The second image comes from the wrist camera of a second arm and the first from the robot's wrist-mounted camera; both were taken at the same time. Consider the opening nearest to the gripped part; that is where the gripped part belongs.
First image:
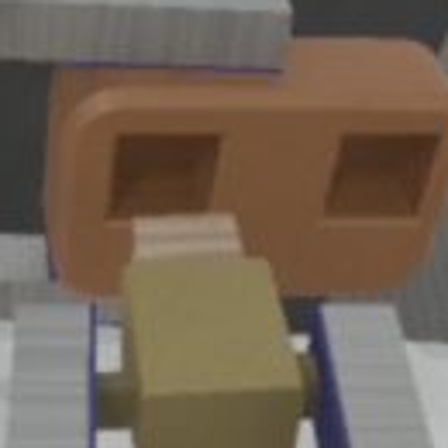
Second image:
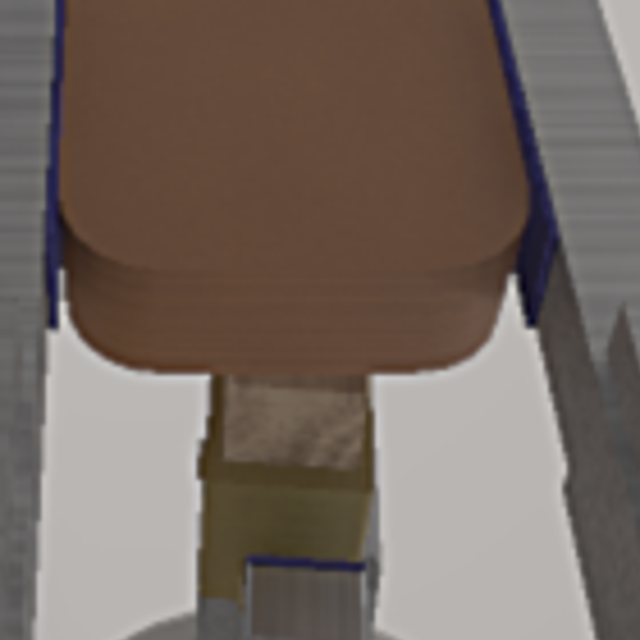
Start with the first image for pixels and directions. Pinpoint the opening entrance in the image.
[164, 181]
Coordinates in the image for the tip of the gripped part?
[179, 252]
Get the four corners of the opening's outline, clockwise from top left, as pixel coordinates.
[118, 136], [224, 136], [208, 223], [108, 224]
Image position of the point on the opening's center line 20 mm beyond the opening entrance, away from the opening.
[191, 272]
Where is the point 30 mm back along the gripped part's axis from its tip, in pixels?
[213, 417]
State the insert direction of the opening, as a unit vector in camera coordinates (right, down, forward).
[-0.13, -0.68, 0.72]
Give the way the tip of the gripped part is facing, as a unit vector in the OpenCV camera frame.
[-0.08, -0.68, 0.73]
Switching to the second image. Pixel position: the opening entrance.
[327, 243]
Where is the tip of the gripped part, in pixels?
[298, 335]
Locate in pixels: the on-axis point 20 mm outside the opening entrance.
[310, 370]
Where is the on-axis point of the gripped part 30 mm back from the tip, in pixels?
[279, 507]
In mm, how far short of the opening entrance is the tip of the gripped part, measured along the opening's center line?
13.9 mm
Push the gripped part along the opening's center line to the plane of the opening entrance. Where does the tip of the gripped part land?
[309, 244]
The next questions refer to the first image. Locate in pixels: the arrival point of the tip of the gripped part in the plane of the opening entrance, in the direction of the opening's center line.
[162, 190]
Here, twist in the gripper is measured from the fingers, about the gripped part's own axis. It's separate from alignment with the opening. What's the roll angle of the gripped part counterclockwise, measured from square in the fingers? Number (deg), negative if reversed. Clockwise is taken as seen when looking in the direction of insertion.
0
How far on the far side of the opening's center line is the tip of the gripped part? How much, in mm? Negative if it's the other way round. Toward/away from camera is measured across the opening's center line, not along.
+1.5
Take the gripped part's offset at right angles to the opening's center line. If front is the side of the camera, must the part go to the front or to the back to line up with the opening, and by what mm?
To the front, 1.5 mm.
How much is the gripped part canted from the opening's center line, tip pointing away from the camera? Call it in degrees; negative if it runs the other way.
+1
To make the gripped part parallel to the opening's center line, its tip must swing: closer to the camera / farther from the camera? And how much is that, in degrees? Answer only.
Closer, 1°
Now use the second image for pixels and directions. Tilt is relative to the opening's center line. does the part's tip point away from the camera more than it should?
yes
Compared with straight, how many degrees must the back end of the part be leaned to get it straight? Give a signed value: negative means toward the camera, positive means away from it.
+3°
